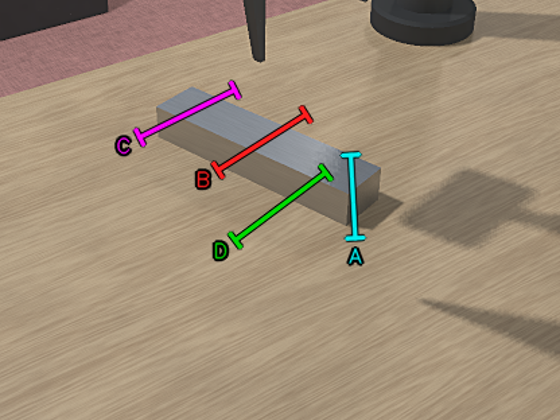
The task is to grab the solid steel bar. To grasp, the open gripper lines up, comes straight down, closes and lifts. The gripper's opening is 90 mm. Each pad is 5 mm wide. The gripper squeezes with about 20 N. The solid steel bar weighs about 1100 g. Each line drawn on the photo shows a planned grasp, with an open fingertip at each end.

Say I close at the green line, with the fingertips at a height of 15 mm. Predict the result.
A finger hits the solid steel bar on the way in.
